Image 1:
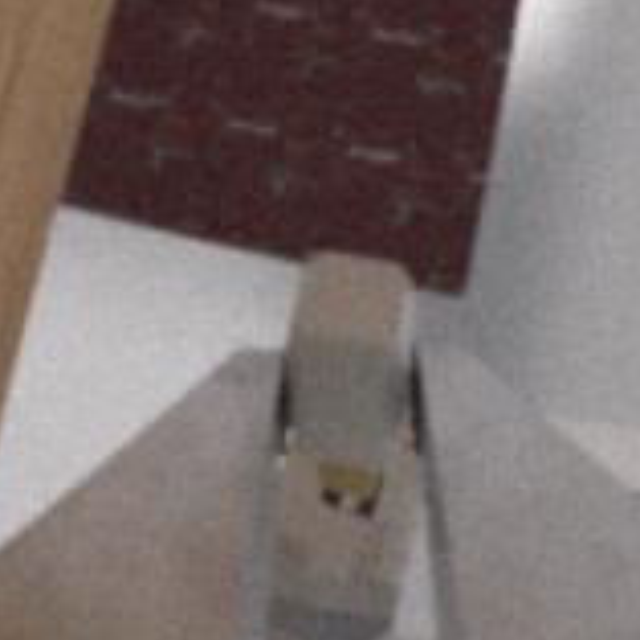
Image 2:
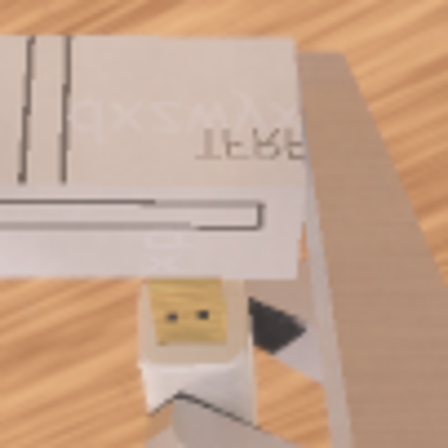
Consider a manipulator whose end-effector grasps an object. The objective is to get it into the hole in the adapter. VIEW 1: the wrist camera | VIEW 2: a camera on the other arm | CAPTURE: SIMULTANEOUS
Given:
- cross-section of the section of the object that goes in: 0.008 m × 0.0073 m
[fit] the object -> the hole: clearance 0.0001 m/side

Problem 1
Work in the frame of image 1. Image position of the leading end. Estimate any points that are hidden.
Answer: [350, 469]
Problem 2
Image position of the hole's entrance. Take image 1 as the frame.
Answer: [351, 489]
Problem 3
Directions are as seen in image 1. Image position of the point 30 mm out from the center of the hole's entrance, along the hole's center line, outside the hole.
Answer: [364, 352]
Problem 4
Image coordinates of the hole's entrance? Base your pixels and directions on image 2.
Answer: [155, 207]
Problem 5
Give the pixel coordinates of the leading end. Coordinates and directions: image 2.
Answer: [183, 259]
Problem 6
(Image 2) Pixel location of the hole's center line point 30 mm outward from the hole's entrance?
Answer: [151, 359]
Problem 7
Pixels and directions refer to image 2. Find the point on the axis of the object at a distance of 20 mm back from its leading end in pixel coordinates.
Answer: [197, 352]
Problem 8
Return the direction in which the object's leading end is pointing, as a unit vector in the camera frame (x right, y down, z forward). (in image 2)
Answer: [-0.10, -0.74, -0.66]
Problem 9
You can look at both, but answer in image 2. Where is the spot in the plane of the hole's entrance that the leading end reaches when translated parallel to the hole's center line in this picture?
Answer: [186, 208]
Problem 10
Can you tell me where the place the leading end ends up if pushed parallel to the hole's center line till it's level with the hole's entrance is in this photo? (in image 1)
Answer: [347, 508]
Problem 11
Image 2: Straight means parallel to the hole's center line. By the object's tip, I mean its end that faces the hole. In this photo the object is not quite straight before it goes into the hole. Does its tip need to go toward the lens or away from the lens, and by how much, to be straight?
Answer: Away from the lens, 2°
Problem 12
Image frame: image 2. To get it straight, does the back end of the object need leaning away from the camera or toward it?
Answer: Toward the camera
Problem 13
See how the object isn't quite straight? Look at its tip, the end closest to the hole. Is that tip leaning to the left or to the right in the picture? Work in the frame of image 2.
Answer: Left
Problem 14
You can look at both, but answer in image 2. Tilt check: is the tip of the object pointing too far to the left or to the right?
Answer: left
